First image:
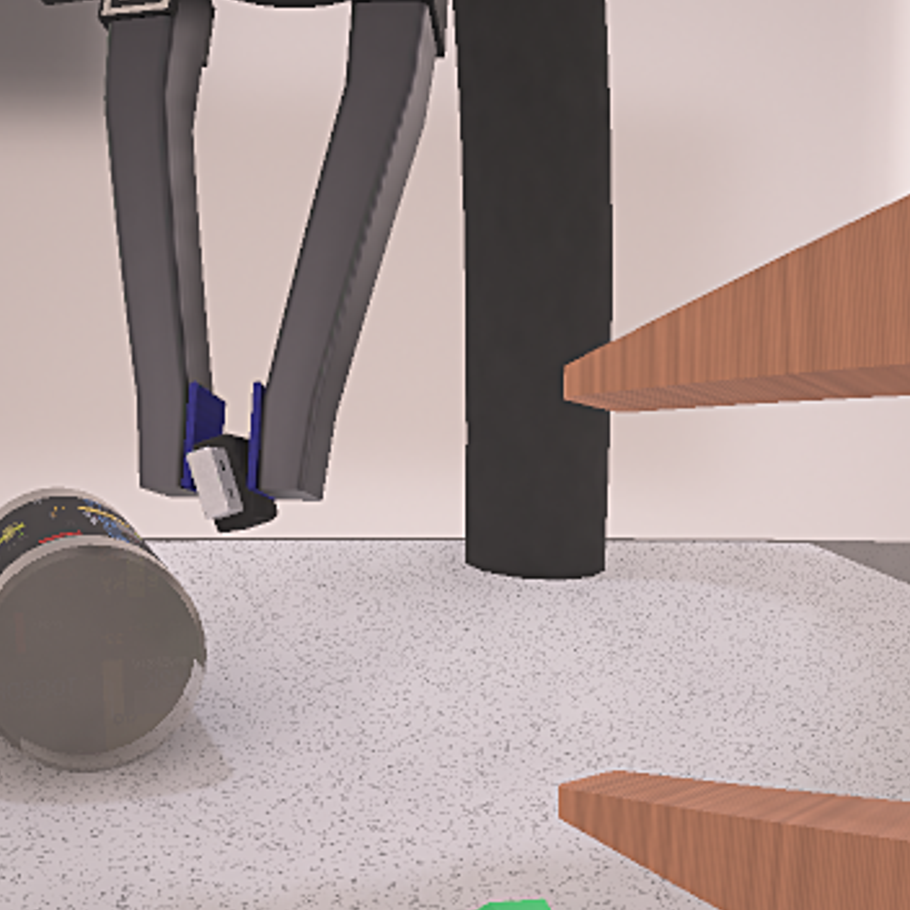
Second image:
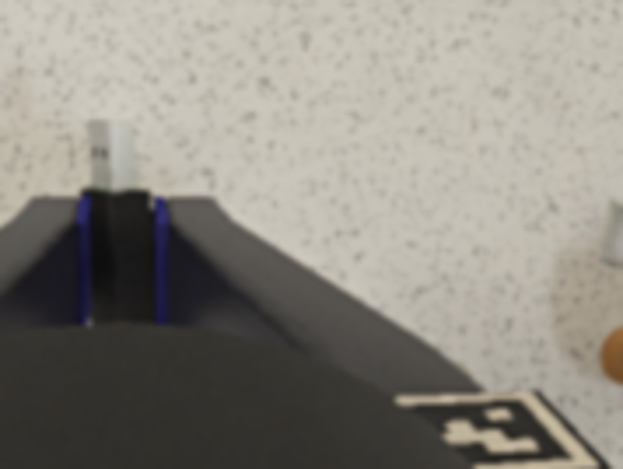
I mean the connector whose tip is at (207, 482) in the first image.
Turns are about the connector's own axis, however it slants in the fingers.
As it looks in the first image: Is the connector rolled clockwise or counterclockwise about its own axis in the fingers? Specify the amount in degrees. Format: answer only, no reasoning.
19° counterclockwise
